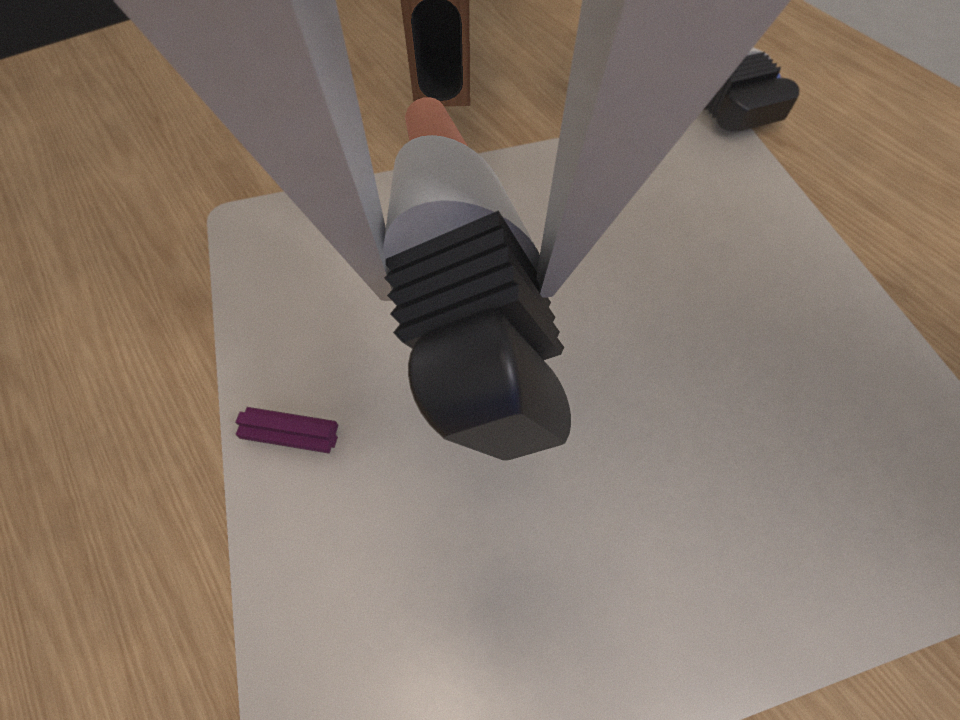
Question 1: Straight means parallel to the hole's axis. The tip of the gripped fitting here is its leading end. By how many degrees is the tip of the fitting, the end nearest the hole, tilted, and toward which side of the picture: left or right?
10° to the left
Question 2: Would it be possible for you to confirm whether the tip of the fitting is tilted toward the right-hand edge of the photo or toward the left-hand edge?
It is tilted toward the left-hand edge.
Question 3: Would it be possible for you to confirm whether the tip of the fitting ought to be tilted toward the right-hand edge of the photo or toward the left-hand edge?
It ought to be tilted toward the right-hand edge.
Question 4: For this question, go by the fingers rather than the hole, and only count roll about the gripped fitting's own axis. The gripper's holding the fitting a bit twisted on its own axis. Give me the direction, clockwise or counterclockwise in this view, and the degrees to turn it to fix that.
Clockwise, 22°
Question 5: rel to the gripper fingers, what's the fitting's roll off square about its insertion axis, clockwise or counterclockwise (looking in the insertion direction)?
counterclockwise
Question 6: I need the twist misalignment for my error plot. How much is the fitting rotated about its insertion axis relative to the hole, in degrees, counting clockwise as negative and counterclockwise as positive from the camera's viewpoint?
22°
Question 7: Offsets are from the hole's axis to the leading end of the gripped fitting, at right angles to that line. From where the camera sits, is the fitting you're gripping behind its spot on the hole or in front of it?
Behind
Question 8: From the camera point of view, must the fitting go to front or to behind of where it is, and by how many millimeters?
To front, 8.5 mm
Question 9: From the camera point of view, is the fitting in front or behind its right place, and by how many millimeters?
Behind, 8.5 mm
